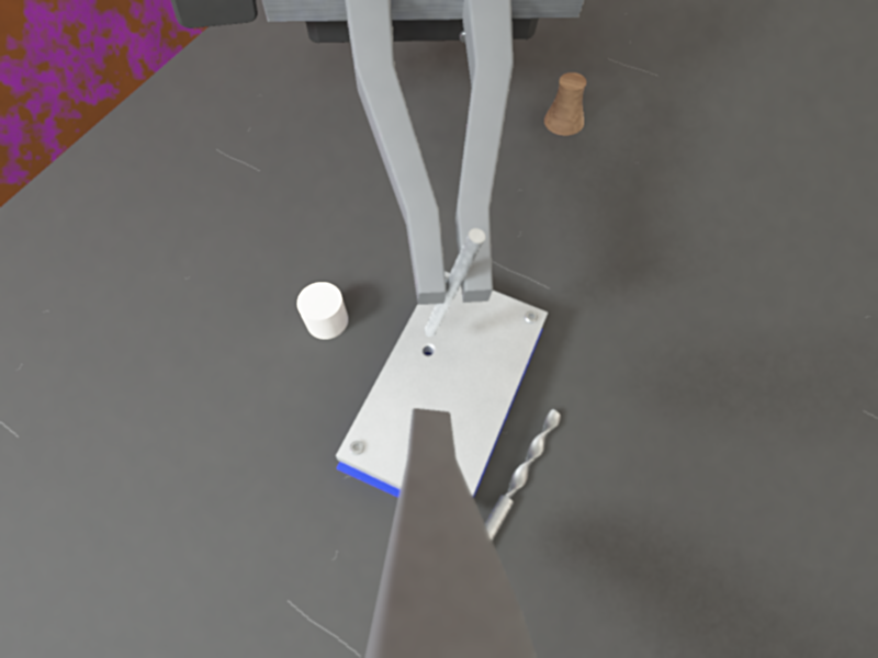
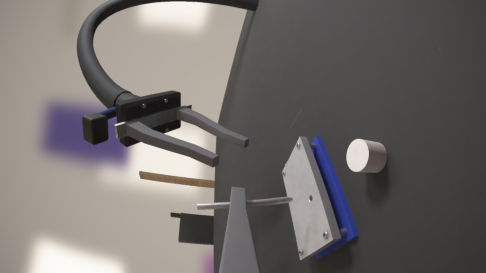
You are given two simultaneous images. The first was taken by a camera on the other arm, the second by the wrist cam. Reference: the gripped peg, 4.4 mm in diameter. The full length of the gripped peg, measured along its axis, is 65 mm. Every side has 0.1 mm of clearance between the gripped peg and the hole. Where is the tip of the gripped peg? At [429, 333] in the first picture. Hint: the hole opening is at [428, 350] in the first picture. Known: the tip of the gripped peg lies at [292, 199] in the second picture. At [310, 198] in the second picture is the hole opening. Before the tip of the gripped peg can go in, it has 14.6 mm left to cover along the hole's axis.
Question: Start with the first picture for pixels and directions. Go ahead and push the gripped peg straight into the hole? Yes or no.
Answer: No. Tilt the gripped peg's back end 10 degrees to the left and 2 degrees away from the viewer, pivoting on its tip. Then guide it straight in.
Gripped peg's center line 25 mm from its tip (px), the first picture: [443, 303]
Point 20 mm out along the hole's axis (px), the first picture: [429, 326]
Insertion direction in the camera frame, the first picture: [-0.04, 0.44, 0.90]
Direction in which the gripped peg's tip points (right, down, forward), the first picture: [-0.20, 0.39, 0.90]
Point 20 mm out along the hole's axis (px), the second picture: [285, 199]
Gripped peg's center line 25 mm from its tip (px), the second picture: [256, 203]
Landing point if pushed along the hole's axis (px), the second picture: [310, 198]
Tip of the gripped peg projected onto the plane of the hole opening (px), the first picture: [428, 350]
